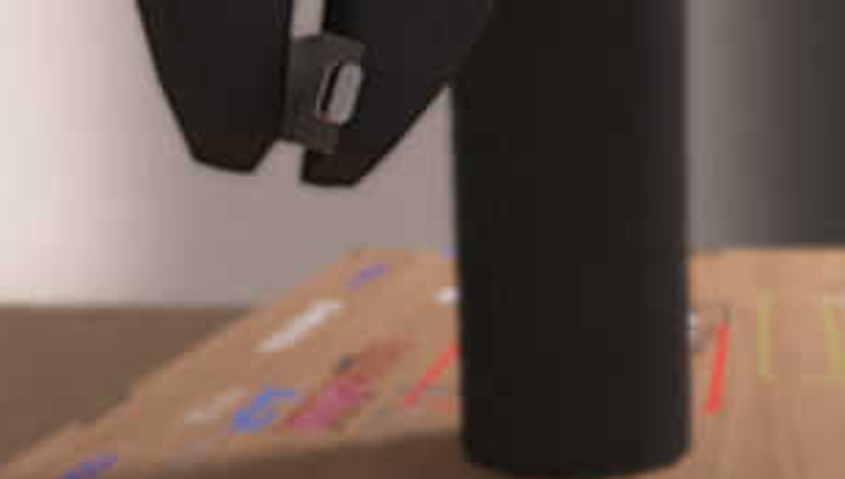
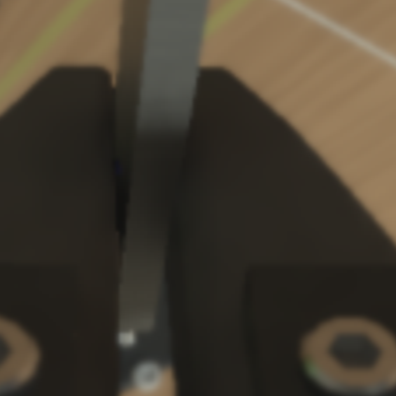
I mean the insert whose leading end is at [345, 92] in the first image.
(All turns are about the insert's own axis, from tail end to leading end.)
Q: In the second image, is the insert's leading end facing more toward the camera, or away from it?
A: away
